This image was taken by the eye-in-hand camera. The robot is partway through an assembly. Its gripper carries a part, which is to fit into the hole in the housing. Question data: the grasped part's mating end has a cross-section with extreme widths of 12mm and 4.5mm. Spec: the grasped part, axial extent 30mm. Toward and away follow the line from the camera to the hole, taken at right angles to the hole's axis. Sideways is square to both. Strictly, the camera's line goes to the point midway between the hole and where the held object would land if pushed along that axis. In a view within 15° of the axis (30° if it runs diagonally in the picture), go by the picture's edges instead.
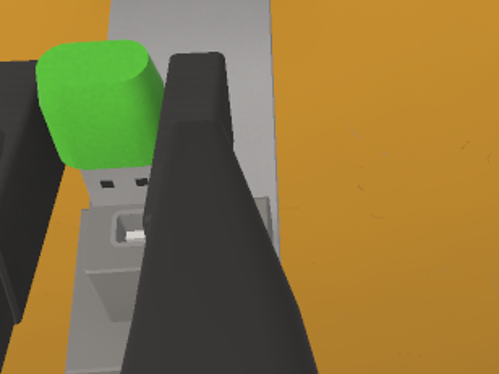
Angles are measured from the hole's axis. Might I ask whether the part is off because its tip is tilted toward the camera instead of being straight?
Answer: Yes
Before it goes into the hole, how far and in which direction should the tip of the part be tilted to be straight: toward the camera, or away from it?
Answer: 7° away from the camera
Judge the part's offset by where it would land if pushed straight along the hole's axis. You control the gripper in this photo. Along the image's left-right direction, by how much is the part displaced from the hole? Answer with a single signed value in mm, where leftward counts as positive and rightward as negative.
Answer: +1.4 mm
